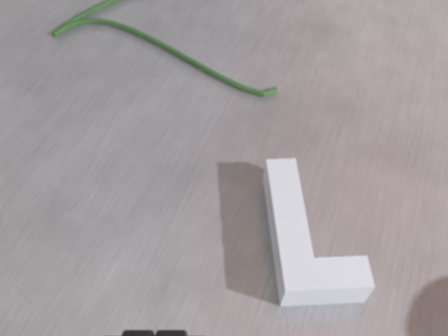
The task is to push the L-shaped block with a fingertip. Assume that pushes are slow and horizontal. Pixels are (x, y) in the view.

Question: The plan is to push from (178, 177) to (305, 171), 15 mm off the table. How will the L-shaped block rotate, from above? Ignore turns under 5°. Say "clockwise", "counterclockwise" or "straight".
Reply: clockwise
